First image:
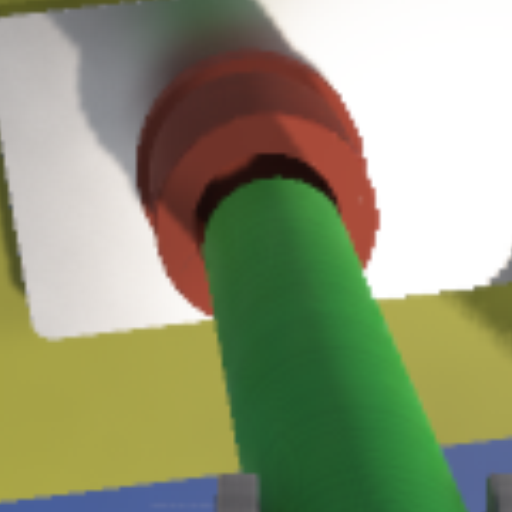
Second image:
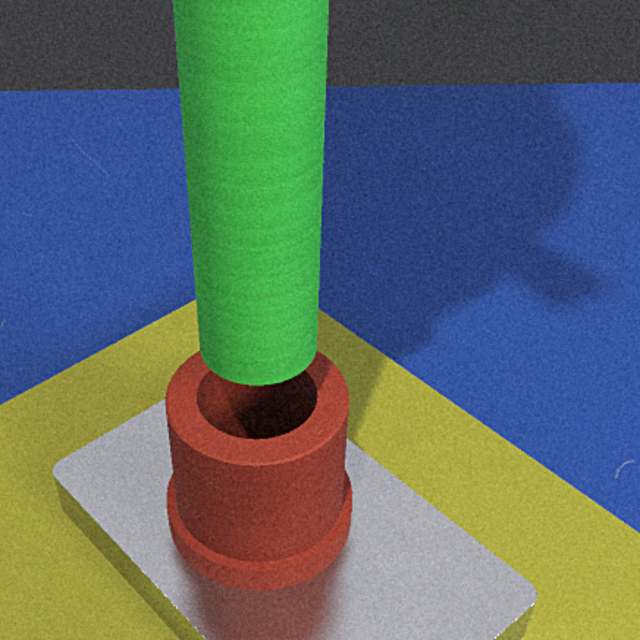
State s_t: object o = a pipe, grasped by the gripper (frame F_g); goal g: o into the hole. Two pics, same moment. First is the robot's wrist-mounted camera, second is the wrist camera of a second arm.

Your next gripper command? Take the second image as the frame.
It's lined up and straight, so slide it straight in.
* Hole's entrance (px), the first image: (267, 226)
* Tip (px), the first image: (275, 248)
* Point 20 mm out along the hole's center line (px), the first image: (280, 271)
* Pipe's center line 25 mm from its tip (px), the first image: (293, 310)
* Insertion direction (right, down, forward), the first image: [-0.08, -0.43, 0.90]
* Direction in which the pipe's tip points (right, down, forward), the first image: [-0.08, -0.43, 0.90]
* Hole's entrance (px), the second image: (256, 394)
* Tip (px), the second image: (258, 344)
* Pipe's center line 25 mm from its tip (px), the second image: (255, 221)
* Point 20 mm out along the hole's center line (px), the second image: (254, 307)
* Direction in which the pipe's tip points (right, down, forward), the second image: [0.03, 0.71, 0.71]
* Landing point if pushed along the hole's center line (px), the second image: (259, 393)
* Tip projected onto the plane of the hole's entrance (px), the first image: (267, 222)
